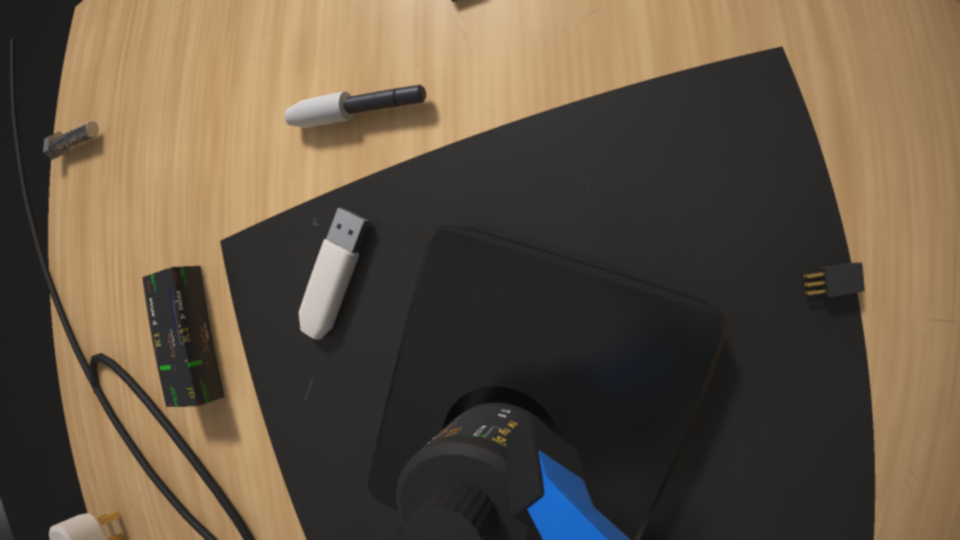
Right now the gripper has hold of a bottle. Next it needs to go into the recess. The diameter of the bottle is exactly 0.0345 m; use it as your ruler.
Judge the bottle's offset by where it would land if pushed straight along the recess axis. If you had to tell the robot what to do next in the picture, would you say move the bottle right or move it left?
I'd say move it left.
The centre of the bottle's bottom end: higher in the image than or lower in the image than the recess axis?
Lower
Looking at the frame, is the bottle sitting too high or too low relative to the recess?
Too low
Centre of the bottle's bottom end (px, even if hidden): (501, 457)
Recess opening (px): (498, 444)
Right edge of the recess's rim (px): (559, 449)
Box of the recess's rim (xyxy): [442, 386, 559, 497]
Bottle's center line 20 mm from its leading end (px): (481, 487)
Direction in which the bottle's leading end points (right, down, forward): [0.29, -0.05, 0.95]
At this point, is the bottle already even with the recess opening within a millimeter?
No
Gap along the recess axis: 4.9 mm
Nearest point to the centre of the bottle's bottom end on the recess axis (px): (494, 450)
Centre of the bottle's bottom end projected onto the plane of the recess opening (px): (506, 451)
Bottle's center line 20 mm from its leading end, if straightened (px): (481, 487)
